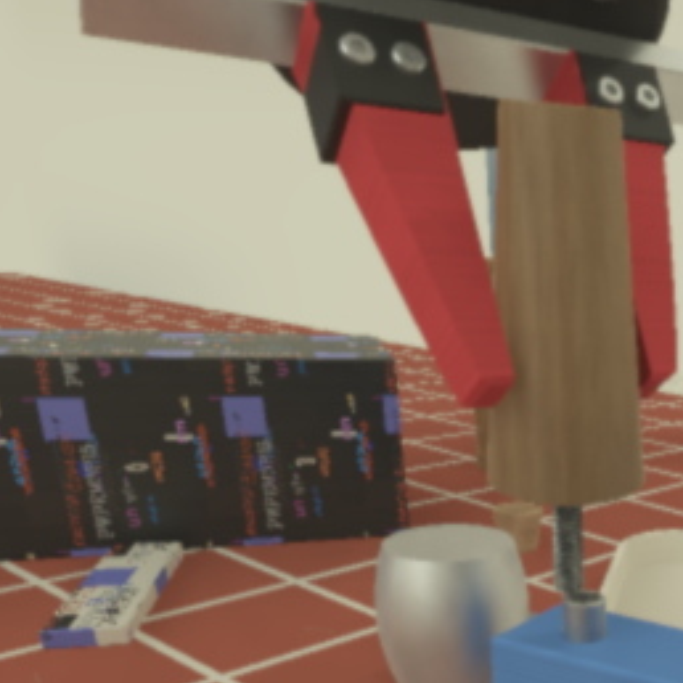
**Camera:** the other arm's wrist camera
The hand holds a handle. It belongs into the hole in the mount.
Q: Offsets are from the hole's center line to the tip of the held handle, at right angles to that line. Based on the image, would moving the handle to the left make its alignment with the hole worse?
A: Yes
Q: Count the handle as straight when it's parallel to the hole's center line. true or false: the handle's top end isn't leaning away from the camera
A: true
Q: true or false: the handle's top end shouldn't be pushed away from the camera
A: false
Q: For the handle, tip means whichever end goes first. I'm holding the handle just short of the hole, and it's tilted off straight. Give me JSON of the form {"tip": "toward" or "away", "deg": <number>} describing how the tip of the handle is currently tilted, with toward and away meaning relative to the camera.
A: {"tip": "away", "deg": 6}
